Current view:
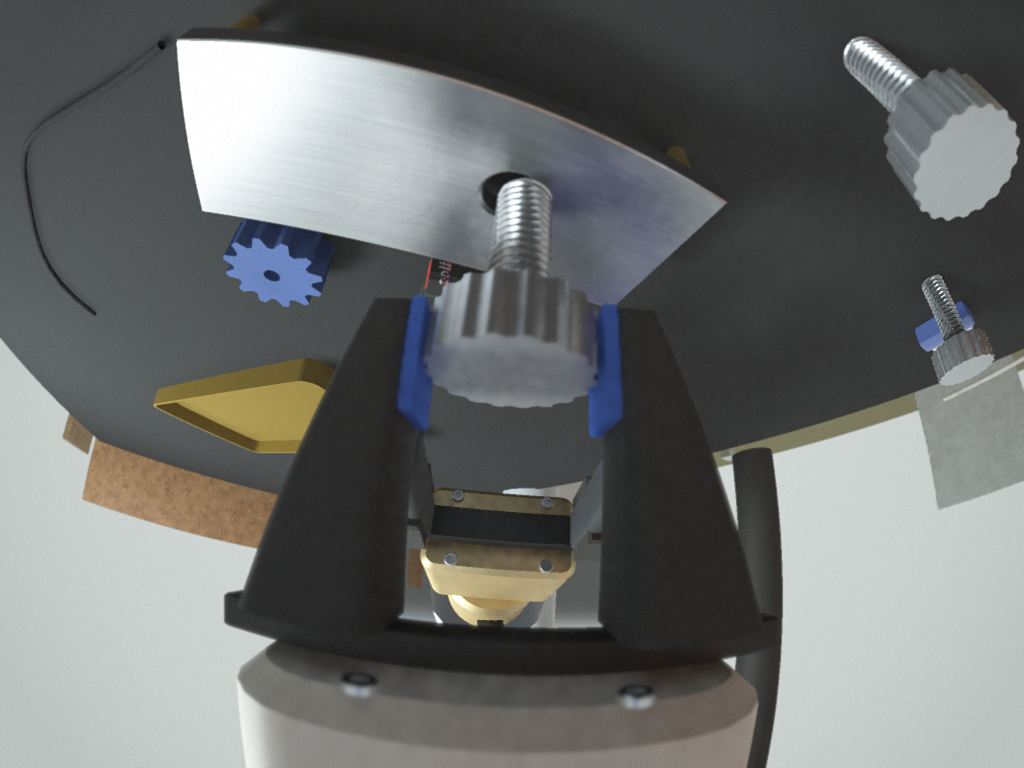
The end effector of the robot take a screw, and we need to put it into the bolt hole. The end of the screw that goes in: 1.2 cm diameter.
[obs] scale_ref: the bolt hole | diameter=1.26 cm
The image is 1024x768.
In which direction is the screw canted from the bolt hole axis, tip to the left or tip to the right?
right
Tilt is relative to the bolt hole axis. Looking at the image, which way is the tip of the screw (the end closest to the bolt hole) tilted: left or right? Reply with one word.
right
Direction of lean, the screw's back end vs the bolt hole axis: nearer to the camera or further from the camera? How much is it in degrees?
2 degrees further
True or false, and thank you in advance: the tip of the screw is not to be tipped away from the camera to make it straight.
False
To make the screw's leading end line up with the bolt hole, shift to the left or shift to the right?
left
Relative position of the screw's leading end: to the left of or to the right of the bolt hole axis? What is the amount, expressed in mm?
3.4 mm right
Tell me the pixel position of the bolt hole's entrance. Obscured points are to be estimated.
(509, 196)
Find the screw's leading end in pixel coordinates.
(525, 197)
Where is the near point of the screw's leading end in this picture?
(526, 177)
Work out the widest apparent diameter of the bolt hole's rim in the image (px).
57
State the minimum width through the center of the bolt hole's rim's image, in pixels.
42
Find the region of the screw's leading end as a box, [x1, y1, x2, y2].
[499, 177, 551, 215]
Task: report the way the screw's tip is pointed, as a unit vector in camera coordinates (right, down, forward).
[0.08, -0.92, 0.39]
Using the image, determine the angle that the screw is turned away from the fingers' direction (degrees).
4
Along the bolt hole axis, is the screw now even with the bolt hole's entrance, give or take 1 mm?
yes
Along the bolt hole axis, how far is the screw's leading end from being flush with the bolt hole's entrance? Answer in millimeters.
0.4 mm
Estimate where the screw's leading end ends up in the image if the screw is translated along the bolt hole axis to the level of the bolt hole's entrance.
(525, 196)
